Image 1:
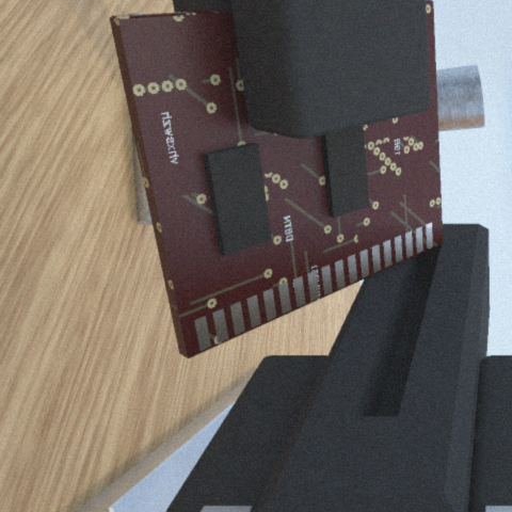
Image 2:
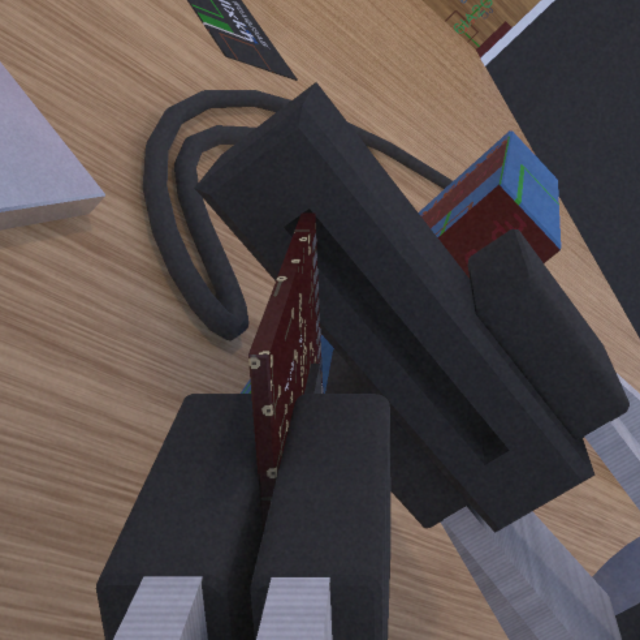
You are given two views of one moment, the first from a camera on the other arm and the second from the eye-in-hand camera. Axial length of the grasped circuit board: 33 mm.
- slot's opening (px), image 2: (402, 344)
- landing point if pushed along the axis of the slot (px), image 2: (315, 360)
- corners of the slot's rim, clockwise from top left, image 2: (283, 227), (309, 208), (509, 450), (484, 465)

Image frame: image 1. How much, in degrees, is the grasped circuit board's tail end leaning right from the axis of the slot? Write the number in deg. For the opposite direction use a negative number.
0
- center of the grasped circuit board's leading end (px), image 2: (315, 361)
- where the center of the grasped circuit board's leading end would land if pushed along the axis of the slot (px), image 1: (333, 291)
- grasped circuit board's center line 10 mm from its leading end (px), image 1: (325, 214)

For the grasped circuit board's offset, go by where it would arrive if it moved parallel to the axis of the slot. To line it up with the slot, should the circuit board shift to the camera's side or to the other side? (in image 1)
the camera's side

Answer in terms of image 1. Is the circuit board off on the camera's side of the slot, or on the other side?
the other side
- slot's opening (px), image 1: (408, 309)
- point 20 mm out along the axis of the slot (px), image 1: (398, 142)
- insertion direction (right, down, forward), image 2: [0.01, -0.37, 0.93]
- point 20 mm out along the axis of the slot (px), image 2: (400, 440)
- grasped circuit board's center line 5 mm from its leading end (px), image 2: (310, 382)
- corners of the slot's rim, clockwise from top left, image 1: (415, 242), (442, 242), (397, 416), (354, 416)
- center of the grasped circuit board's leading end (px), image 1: (333, 290)

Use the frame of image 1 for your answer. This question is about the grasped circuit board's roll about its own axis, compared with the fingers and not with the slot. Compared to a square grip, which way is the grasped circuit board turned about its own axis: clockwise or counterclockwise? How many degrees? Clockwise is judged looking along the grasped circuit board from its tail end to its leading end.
0°

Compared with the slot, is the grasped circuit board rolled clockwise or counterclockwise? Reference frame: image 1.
clockwise

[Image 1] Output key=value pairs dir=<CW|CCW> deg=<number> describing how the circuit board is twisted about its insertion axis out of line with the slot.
dir=CW deg=37
